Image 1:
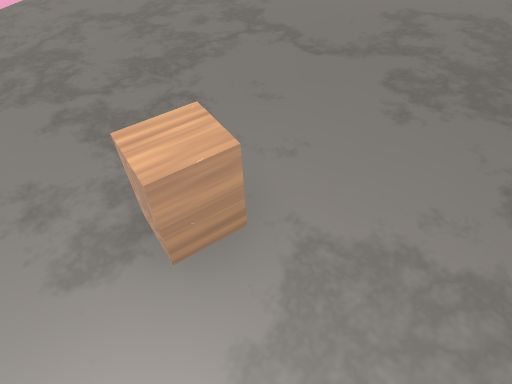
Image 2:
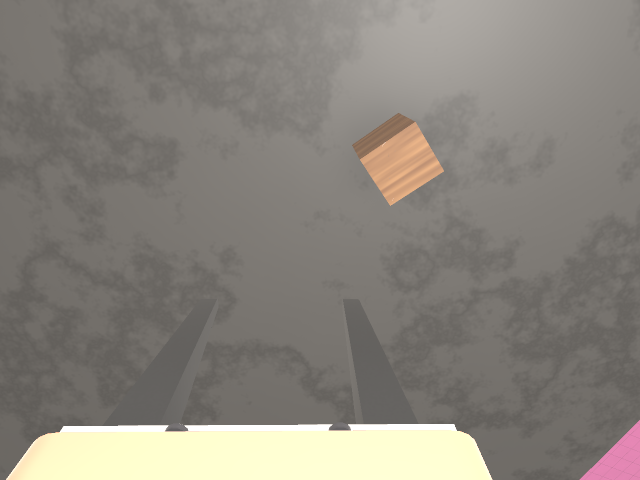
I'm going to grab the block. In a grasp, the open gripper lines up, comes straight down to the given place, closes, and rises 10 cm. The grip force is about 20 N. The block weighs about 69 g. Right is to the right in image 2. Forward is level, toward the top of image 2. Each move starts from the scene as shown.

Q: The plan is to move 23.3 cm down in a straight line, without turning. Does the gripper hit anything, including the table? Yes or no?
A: Yes

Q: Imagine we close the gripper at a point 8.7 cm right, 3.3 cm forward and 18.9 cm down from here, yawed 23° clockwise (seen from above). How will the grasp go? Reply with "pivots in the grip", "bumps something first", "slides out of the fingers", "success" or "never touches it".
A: slides out of the fingers
